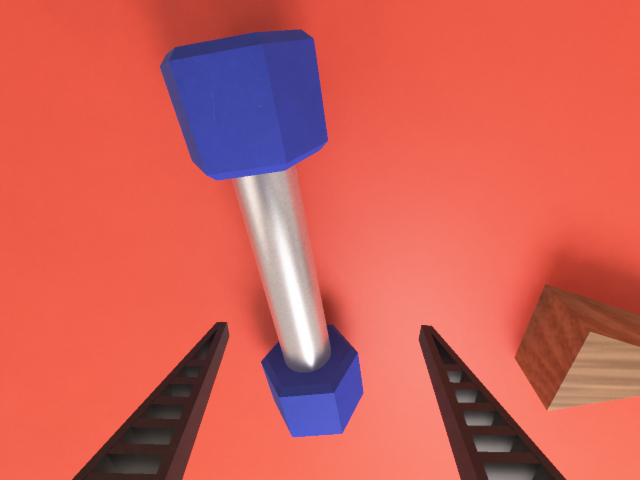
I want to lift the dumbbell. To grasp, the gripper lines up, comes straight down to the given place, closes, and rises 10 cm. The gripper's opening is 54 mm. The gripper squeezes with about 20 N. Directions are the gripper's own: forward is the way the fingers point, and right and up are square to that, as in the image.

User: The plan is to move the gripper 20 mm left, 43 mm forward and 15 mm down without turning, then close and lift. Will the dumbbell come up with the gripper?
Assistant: No.

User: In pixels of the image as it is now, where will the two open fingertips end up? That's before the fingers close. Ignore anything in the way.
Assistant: (212, 280) and (341, 282)

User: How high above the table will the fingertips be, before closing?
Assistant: 29 mm

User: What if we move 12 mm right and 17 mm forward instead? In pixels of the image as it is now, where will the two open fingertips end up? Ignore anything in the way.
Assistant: (277, 292) and (443, 295)

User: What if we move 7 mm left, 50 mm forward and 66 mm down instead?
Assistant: (255, 355) and (362, 357)
